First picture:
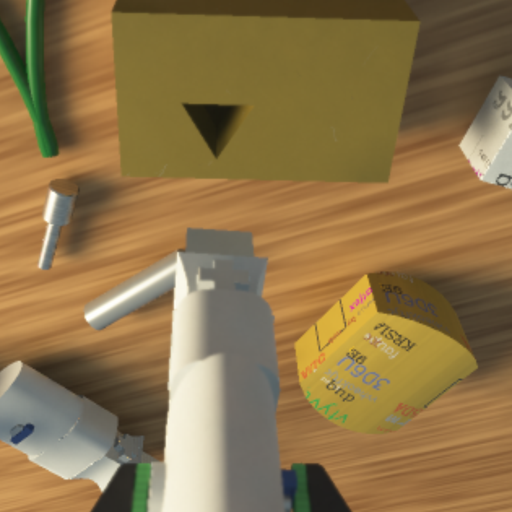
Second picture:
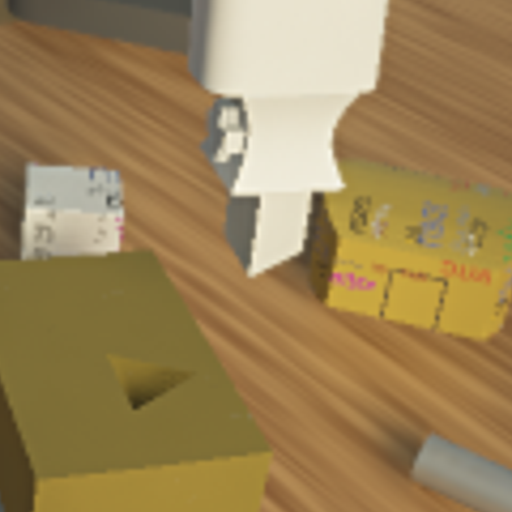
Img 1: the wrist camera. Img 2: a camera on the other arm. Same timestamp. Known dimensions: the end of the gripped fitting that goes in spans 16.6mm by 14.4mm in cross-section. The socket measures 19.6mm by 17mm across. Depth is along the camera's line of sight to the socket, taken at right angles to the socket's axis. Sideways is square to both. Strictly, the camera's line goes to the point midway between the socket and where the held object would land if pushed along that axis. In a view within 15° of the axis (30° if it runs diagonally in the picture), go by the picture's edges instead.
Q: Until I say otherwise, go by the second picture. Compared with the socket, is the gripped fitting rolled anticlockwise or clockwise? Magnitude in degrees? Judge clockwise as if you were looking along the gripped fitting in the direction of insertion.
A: Clockwise, 3°

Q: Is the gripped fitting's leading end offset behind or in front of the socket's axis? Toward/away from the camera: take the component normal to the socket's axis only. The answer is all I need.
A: Behind

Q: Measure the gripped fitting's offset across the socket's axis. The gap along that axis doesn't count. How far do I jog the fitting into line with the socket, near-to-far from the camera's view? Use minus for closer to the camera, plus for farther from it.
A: -9.6 mm

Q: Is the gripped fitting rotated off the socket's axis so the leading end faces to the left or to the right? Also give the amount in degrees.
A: Right, 1°
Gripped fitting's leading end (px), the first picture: (217, 244)
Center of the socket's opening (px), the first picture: (217, 123)
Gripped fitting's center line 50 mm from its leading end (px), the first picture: (219, 395)
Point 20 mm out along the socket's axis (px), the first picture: (217, 160)
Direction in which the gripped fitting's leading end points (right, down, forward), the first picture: [-0.01, -0.56, 0.83]
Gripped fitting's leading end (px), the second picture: (257, 255)
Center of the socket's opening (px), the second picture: (145, 379)
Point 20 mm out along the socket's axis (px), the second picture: (157, 296)
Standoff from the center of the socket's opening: 27.0 mm
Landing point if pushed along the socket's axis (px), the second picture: (237, 366)
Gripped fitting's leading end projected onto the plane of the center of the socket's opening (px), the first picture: (218, 188)

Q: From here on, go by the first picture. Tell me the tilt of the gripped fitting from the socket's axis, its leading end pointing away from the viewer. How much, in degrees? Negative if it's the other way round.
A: 1

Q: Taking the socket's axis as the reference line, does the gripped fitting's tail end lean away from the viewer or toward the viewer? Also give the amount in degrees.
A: Toward, 1°
